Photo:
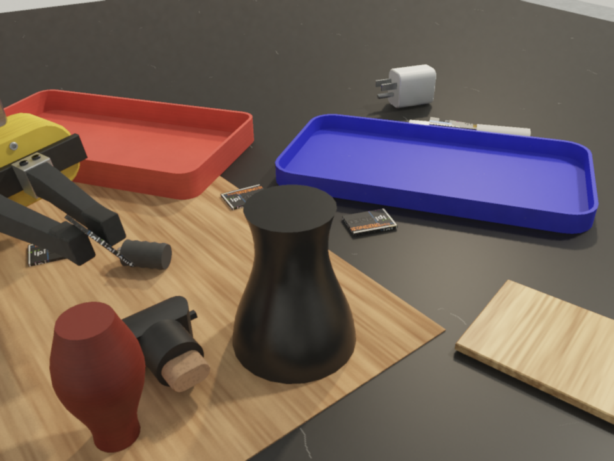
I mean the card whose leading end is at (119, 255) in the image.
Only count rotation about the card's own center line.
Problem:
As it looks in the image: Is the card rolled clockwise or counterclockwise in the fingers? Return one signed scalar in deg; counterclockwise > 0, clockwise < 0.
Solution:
26
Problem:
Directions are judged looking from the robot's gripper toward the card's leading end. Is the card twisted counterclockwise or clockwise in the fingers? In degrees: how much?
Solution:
clockwise, 26°
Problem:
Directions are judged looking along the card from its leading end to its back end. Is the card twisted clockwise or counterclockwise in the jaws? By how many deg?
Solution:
counterclockwise, 26°
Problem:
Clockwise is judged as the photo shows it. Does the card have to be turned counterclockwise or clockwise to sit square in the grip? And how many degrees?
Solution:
clockwise, 26°
